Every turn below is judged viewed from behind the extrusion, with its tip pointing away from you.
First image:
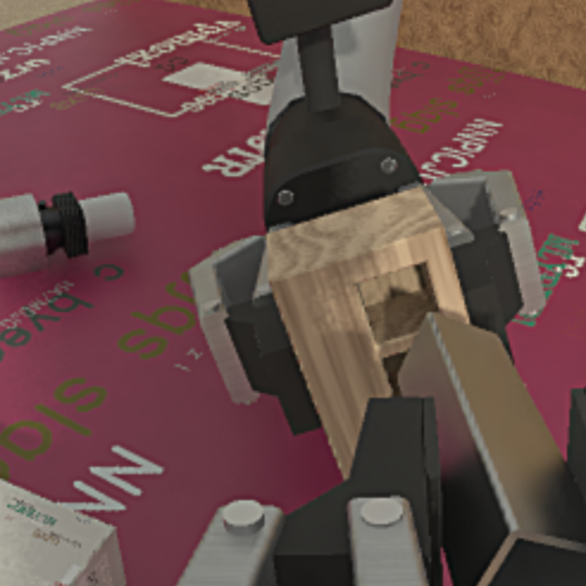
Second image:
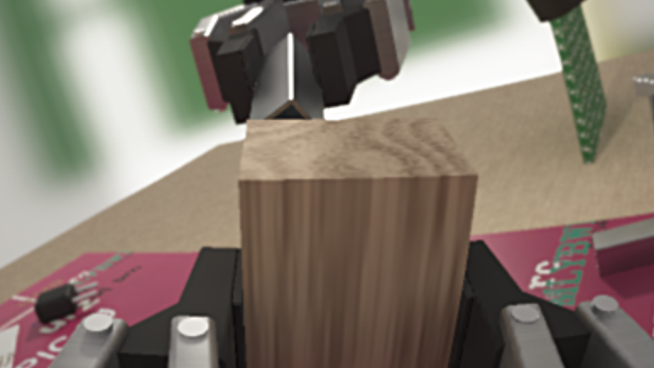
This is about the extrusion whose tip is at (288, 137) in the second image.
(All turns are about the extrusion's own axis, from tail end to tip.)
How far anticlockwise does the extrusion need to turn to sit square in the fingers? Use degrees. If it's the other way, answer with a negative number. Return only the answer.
25.9
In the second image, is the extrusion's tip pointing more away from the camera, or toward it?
Toward
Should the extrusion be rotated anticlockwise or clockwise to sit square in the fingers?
Anticlockwise
